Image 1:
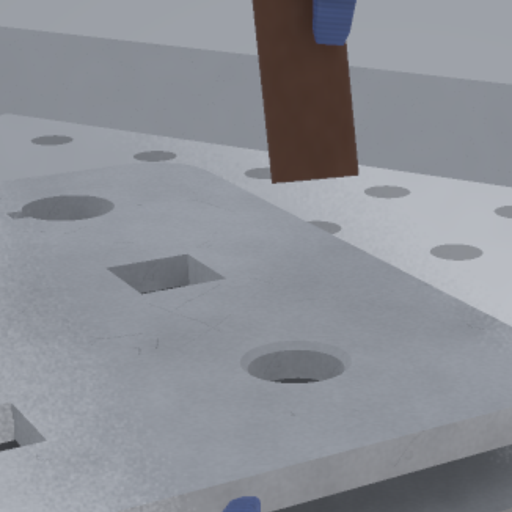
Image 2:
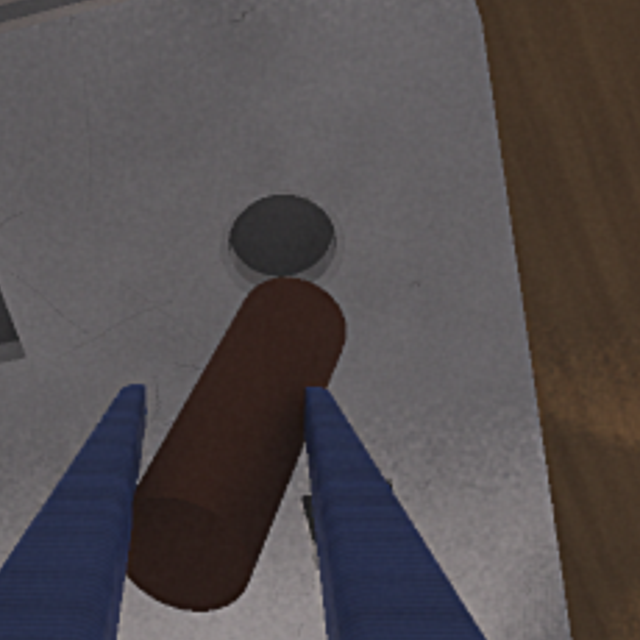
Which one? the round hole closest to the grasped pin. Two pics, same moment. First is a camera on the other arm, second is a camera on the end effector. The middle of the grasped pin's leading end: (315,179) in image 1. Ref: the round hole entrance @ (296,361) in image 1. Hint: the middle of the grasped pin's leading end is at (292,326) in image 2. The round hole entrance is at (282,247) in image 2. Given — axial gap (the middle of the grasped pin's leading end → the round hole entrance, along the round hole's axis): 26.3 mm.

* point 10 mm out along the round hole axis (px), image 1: (295,295)
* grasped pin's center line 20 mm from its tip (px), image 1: (300,27)
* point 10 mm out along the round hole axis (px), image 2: (285,283)
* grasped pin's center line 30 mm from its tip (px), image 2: (212,491)
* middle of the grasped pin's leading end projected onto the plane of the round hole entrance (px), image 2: (282,225)
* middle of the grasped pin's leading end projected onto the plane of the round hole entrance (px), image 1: (317,358)

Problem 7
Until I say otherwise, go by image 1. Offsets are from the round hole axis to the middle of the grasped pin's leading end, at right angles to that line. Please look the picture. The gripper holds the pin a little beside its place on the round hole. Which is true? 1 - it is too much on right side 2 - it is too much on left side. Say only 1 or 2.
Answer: 1

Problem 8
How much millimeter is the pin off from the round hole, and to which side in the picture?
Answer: 3.0 mm to the right

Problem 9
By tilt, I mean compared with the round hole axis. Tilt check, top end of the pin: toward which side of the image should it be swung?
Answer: Right

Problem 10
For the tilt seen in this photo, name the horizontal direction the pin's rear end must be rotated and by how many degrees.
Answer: Right, 5°

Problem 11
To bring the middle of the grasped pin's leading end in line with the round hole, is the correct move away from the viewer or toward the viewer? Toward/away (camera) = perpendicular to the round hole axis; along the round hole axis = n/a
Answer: toward

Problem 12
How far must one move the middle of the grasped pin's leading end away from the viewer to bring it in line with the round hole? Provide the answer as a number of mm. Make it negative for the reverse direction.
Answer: -0.9

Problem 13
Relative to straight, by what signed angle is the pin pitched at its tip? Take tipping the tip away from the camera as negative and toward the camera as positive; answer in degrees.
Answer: +15°

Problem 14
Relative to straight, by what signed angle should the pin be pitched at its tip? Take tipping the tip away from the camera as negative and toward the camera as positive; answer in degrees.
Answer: -15°

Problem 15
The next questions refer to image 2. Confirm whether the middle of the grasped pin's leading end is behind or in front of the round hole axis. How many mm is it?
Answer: in front, 3.2 mm
